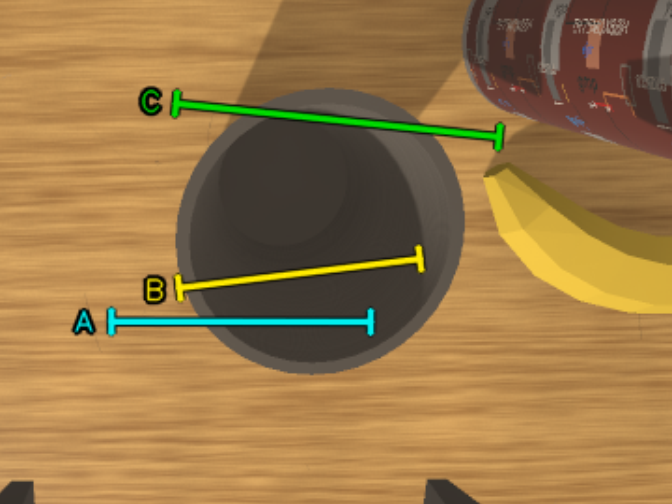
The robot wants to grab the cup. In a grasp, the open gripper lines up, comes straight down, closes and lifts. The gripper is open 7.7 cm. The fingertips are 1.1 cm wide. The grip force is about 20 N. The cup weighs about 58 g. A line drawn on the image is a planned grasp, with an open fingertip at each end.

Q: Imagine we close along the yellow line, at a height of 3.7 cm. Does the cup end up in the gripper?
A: Yes.
